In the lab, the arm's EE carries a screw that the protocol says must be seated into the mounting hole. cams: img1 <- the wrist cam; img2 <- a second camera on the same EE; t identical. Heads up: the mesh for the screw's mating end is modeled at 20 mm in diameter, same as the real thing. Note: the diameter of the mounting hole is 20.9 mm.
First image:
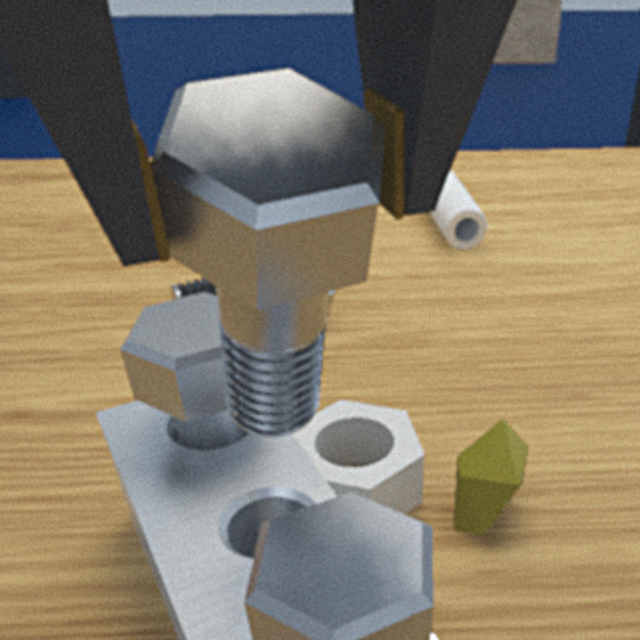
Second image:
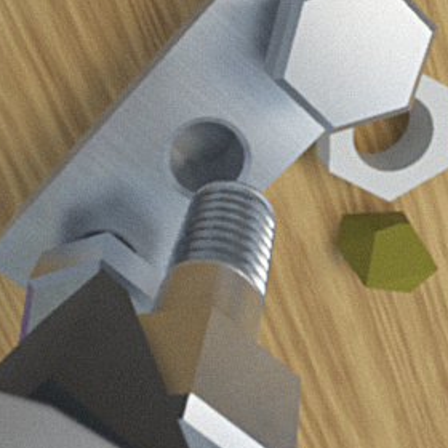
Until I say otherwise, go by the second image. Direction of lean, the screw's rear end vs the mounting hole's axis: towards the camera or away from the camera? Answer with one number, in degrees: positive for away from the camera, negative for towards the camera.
11

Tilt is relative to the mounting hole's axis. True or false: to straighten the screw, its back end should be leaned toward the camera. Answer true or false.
true

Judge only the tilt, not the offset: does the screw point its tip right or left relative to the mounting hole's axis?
Right

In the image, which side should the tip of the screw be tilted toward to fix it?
Left

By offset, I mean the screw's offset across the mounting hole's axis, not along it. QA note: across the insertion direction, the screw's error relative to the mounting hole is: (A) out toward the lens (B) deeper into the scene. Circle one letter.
B
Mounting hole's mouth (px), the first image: (269, 521)
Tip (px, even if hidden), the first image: (272, 401)
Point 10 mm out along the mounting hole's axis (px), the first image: (264, 490)
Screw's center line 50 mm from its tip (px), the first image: (274, 207)
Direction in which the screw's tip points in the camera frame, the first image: [-0.15, 0.52, 0.84]
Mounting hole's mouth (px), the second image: (207, 160)
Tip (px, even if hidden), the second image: (231, 216)
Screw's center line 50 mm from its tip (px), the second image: (183, 406)
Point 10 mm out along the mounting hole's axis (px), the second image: (208, 172)
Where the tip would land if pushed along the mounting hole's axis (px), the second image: (222, 170)
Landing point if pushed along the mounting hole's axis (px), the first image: (288, 512)

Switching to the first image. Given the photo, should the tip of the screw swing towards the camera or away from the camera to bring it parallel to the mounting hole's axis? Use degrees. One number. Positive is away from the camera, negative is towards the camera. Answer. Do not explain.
-18

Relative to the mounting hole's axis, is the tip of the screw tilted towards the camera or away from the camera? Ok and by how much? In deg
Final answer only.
Away, 18°

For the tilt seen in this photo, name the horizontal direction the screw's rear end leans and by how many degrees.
Right, 5°

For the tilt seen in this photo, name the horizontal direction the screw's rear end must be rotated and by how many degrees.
Left, 5°
